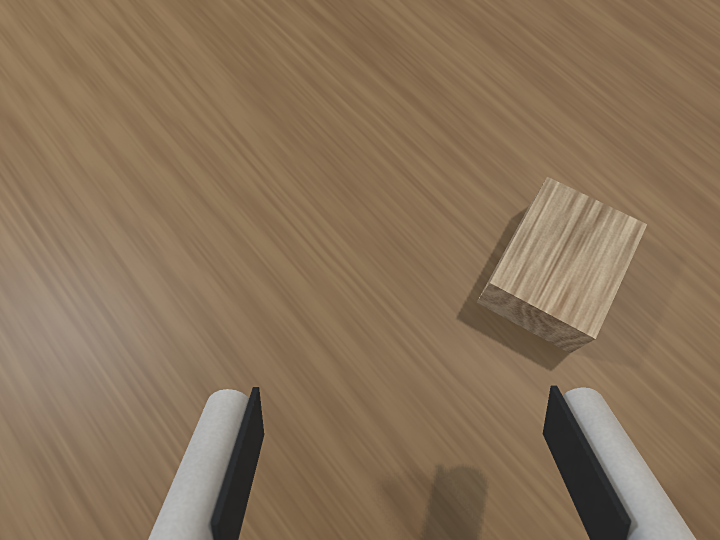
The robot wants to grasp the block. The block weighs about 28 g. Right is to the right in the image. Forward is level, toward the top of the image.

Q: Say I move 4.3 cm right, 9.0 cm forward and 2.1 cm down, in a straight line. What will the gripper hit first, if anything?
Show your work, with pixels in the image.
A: Path of the gripper's tip: (403, 410) to (511, 162)
Height above the table: 5.5 cm to 3.4 cm
Nothing is in the way.
Answer: Nothing
